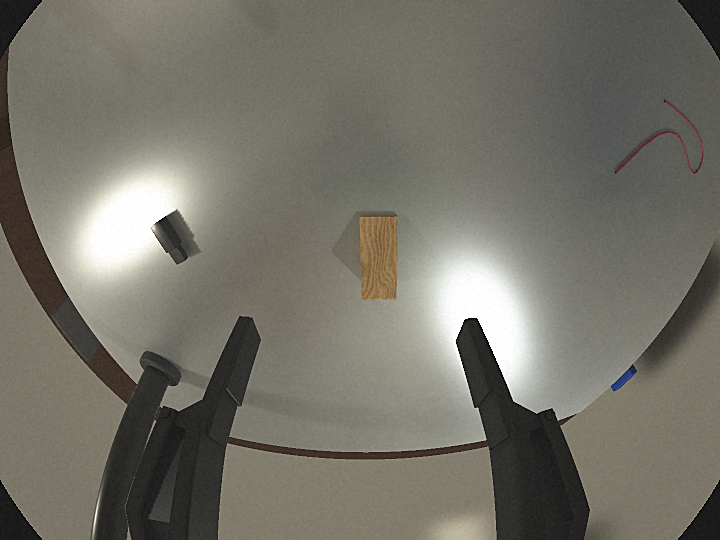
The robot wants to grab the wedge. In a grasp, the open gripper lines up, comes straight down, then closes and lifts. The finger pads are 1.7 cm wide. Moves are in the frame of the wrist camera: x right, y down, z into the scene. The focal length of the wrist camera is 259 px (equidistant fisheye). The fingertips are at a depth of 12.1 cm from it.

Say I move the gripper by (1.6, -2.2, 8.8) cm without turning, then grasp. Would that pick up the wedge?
No.
